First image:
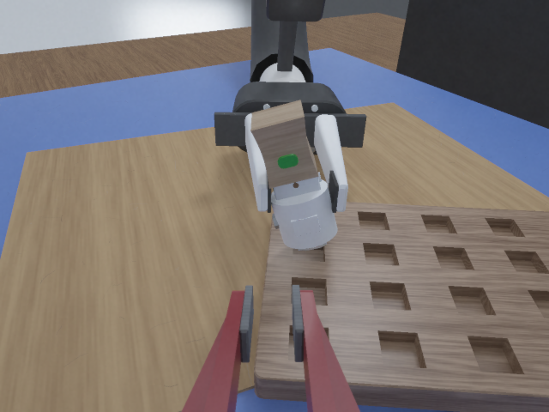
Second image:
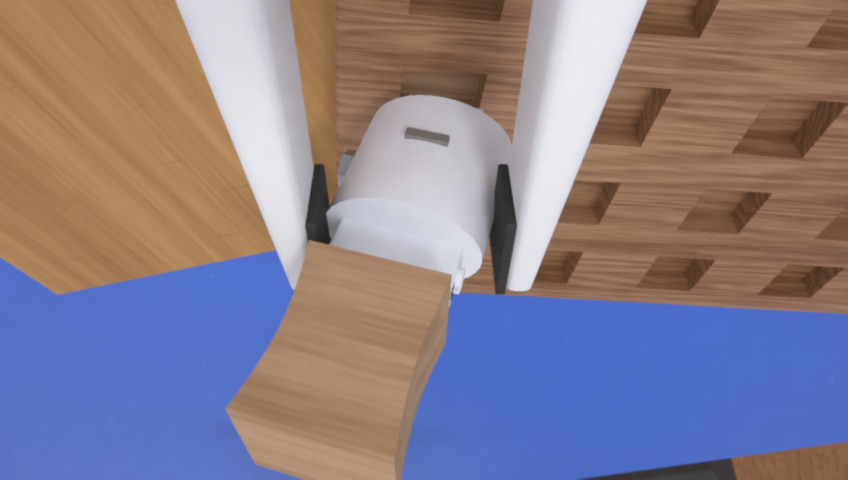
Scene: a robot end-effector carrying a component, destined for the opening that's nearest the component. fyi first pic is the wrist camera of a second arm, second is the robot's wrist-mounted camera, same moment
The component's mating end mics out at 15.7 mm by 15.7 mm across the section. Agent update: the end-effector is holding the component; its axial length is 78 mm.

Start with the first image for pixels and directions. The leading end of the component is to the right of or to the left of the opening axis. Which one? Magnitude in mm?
2.0 mm right

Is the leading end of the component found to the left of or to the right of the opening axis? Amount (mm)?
2.0 mm right

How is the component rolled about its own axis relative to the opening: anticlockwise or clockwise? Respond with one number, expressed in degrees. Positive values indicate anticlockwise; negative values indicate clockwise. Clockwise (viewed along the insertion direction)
5

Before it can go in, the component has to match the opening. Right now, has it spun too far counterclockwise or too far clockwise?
counterclockwise

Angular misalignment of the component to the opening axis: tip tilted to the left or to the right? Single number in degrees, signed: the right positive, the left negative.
16

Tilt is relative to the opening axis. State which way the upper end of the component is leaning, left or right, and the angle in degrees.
Left, 16 degrees
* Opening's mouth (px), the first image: (308, 250)
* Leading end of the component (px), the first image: (312, 244)
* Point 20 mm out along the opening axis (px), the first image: (311, 221)
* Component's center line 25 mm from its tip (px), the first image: (302, 208)
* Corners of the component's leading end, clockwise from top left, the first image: (305, 241), (319, 238), (321, 247), (306, 250)
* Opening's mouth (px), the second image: (439, 103)
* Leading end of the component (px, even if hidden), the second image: (449, 117)
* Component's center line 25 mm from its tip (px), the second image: (417, 200)
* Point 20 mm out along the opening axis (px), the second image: (441, 171)
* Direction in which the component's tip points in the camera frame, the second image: [0.28, -0.75, 0.59]
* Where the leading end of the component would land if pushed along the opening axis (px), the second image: (448, 104)
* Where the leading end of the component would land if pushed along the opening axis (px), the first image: (312, 250)

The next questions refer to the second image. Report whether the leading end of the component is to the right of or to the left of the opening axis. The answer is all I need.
Right
